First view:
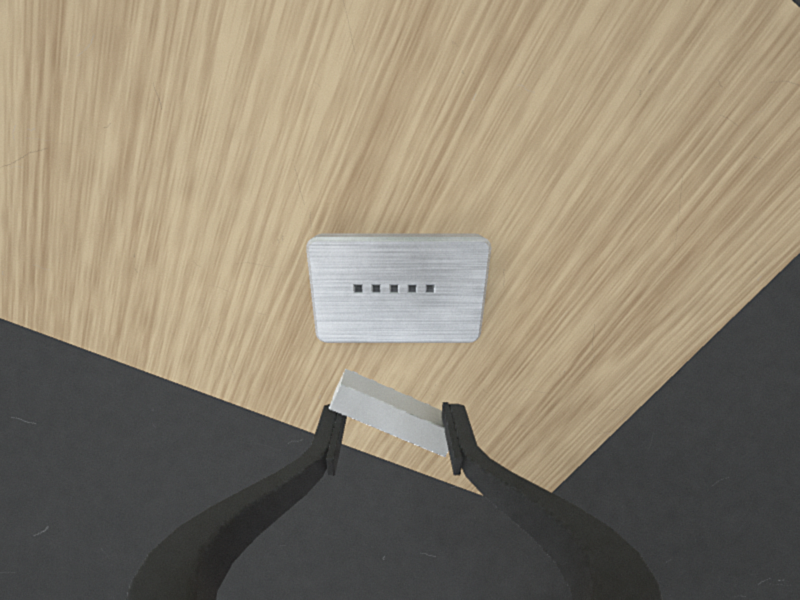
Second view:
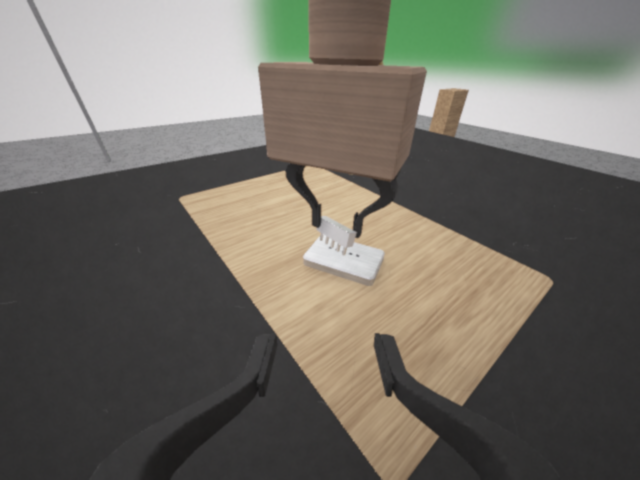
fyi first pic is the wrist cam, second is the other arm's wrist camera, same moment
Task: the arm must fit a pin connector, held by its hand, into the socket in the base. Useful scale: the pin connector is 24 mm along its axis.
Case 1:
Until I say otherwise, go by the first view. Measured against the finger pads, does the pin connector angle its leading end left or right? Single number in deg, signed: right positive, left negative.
-3
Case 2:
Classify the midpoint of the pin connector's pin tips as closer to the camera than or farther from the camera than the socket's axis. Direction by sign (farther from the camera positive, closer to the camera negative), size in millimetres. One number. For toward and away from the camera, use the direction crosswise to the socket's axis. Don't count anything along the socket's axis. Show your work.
The first view: leading end at x=390, y=390, socket at x=394, y=289
The second view: leading end at x=331, y=247, socket at x=343, y=251
Let g be the gap along the axis, d the offset away from the first view's camera, and s the offset to the right in the first view
s ≈ -1.0 mm
In the first view it looks 40.3 mm out along the axis: 0.34 g + 0.94 d + 0.01 s = 40.3
In the second view it looks 2.9 mm out along the axis: 0.79 g - 0.59 d - 0.2 s = 2.9
Solving: g = 27.9 mm, d = 32.8 mm
So: 32.8
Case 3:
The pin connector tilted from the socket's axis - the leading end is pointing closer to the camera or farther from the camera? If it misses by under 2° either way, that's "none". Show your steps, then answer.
If it were straight, the pin connector would be seen about 39° from end-on
It's seen about 23° from end-on
Its tail end leans 39 - 23 = 16° closer to the camera, so its leading end points farther from the camera
So: farther
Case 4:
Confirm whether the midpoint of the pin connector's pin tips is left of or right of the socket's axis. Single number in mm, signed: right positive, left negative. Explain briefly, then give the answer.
Leading end at x=390, y=390, socket at x=394, y=289
Gap along the axis ≈ 28.0 mm
Pushed straight in, it lands at x=391, y=352
Its miss has a component of 2.1 px left
Scale that way ≈ 2.16 px/mm
Offset = 2.1 / 2.16 = 1.0 mm
So: -1.0
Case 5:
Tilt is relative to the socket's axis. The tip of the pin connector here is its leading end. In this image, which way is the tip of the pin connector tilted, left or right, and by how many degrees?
Left, 3 degrees
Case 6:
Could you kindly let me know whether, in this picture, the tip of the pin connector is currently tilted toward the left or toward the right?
The tip is tilted toward the left.
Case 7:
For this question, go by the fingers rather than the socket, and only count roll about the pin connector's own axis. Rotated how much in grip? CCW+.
-25°
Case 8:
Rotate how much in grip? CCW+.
+25°
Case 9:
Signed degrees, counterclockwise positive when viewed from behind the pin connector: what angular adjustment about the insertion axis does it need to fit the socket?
+26
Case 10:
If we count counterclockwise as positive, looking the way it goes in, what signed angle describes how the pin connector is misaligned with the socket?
-26°
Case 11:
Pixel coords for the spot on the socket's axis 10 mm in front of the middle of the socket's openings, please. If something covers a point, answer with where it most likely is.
x=394, y=297
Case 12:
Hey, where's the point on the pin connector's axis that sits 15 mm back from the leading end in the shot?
x=392, y=408
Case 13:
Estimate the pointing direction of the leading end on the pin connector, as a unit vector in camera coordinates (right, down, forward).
[-0.06, -0.11, 0.99]
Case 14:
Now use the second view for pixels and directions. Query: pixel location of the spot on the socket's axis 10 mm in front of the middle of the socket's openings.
x=344, y=244
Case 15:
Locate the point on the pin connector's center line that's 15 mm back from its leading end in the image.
x=334, y=232
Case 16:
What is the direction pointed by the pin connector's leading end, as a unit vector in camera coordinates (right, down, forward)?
[-0.18, 0.90, 0.40]
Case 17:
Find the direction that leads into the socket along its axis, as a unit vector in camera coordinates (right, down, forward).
[-0.02, 0.80, 0.60]
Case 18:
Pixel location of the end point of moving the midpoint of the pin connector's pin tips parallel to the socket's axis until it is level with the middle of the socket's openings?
x=330, y=269
